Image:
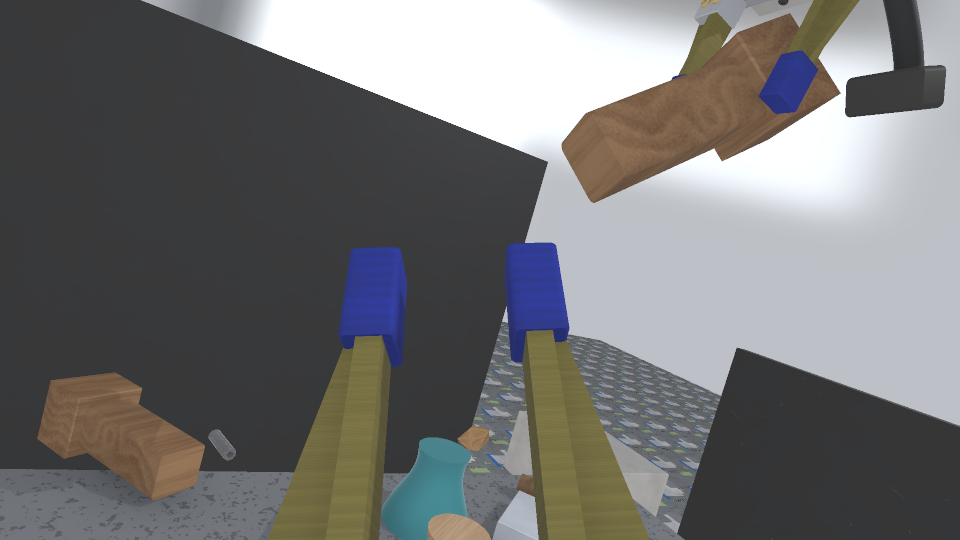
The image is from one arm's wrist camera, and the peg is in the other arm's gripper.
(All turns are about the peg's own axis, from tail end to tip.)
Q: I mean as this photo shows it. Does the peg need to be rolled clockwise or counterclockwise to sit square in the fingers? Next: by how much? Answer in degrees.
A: clockwise, 26°
